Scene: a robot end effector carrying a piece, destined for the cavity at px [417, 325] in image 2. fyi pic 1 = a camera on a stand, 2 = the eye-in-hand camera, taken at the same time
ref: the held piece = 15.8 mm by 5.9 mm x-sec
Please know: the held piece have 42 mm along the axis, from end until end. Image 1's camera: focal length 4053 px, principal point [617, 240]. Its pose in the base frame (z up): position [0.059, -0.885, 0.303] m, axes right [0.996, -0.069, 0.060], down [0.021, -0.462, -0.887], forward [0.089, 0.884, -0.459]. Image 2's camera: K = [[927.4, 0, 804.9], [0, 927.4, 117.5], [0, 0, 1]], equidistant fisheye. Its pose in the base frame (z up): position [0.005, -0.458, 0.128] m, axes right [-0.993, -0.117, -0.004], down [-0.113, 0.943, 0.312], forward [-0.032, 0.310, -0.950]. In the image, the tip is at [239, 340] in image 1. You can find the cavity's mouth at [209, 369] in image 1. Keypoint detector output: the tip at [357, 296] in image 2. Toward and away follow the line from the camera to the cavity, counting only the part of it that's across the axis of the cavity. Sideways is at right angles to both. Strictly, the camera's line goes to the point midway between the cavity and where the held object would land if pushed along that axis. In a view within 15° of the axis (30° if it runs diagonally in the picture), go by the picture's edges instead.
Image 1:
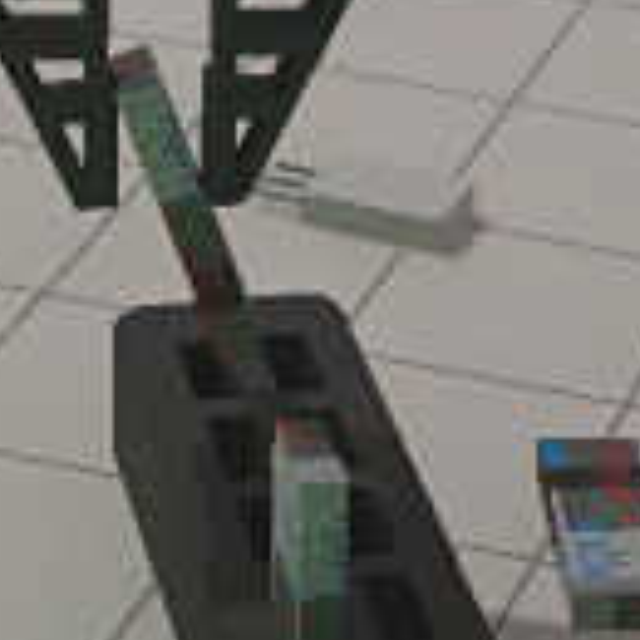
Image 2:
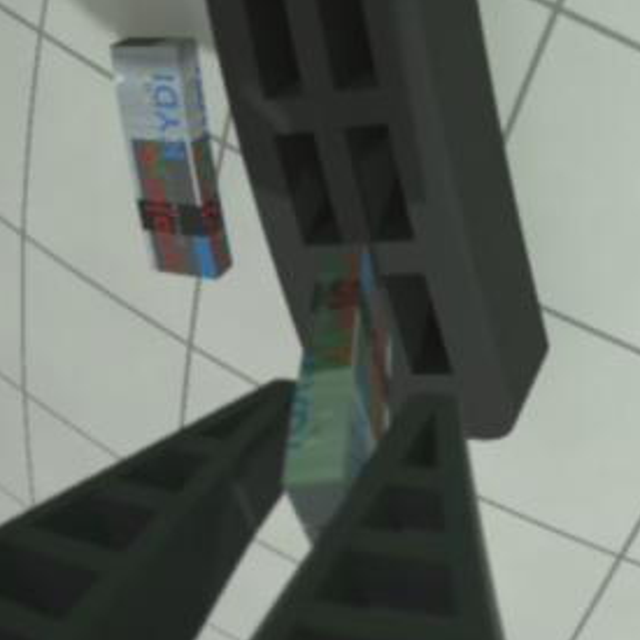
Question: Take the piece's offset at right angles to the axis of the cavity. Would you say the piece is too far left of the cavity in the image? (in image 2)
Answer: Yes

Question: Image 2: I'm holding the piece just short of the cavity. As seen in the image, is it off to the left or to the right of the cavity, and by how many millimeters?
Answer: To the left, 9.0 mm

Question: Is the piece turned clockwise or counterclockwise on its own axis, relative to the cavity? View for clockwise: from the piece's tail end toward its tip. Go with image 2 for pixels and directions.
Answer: Clockwise

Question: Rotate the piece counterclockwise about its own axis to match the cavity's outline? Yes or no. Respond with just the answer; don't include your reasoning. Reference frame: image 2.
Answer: Yes

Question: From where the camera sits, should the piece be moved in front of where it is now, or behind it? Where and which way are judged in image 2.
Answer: behind

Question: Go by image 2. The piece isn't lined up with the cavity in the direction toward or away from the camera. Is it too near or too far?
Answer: Too near

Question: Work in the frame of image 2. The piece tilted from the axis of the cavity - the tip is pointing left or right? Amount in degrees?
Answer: 19 degrees left

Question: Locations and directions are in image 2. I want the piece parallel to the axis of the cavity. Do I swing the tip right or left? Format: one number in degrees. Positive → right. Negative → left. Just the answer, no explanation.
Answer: +19
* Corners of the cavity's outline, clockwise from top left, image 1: [174, 342], [222, 338], [245, 396], [196, 400]
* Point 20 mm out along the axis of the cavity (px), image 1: [211, 243]
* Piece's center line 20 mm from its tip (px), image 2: [347, 393]
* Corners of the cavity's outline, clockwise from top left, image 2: [381, 274], [424, 272], [454, 375], [412, 375]
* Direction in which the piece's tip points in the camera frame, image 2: [-0.34, -0.39, 0.86]
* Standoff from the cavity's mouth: 10.0 mm
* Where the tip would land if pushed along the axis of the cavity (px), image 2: [386, 262]
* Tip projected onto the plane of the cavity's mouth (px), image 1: [238, 403]

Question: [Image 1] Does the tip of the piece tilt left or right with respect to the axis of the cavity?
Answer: Right

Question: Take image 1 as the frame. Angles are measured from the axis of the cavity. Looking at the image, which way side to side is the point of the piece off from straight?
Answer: Right
